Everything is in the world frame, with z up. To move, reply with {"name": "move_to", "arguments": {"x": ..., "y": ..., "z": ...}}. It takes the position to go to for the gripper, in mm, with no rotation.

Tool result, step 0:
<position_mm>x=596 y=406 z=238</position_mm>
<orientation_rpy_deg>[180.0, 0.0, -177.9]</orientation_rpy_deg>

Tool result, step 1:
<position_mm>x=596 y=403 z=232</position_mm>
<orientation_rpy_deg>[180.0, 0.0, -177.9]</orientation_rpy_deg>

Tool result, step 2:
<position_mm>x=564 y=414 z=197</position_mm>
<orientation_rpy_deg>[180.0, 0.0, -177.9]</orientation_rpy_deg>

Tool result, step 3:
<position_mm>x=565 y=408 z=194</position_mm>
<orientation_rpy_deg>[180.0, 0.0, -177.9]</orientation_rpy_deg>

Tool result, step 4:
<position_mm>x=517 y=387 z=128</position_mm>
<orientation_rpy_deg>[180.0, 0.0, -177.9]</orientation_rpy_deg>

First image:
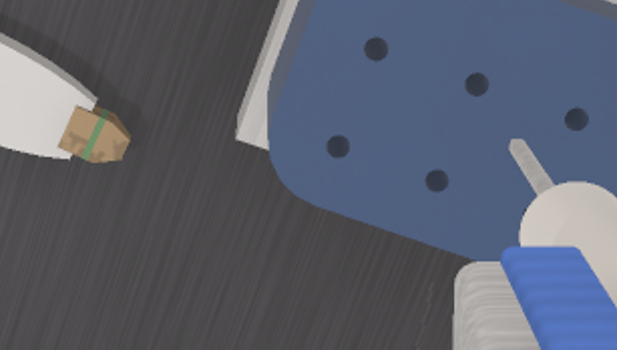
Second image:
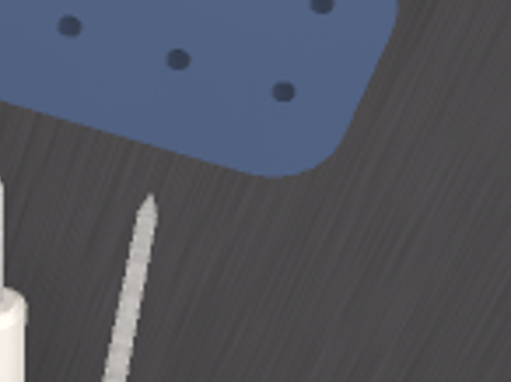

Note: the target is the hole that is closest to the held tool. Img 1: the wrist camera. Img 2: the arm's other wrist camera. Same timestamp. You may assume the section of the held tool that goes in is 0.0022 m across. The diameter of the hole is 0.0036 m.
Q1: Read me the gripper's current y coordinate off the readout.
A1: 387 mm
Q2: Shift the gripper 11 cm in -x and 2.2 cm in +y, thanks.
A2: {"name": "move_to", "arguments": {"x": 407, "y": 409, "z": 128}}
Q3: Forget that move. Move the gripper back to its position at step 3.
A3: {"name": "move_to", "arguments": {"x": 565, "y": 408, "z": 194}}
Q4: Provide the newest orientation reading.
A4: [180.0, 0.0, -177.9]
